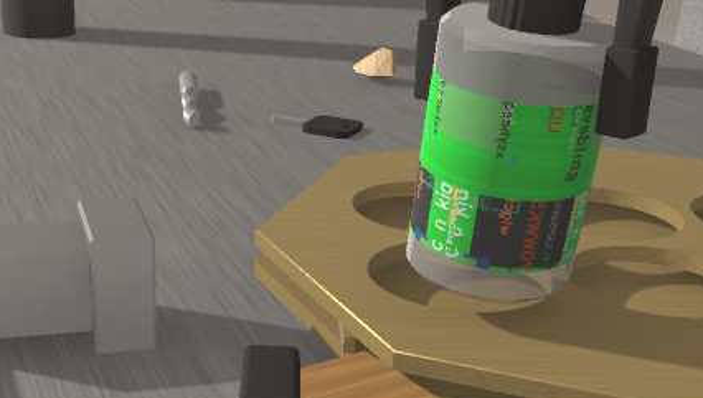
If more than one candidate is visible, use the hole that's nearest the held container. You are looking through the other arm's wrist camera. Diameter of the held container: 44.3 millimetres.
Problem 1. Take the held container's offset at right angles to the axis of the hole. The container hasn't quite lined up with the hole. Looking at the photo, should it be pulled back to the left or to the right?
It should be pulled back to the left.
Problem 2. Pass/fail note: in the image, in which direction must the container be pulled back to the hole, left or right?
Left
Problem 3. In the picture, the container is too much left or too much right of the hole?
Too much right
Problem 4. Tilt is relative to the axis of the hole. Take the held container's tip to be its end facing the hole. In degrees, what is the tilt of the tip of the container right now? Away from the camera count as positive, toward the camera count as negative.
+4°
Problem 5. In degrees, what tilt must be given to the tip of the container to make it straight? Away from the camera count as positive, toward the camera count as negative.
-4°
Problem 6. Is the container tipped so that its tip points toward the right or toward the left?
Its tip points toward the left.
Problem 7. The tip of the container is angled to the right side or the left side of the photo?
It is angled to the left side.
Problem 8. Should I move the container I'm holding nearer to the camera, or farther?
I should move it farther.
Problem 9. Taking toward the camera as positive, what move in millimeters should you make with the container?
-15.1 mm
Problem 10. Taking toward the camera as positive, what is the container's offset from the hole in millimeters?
15.1 mm
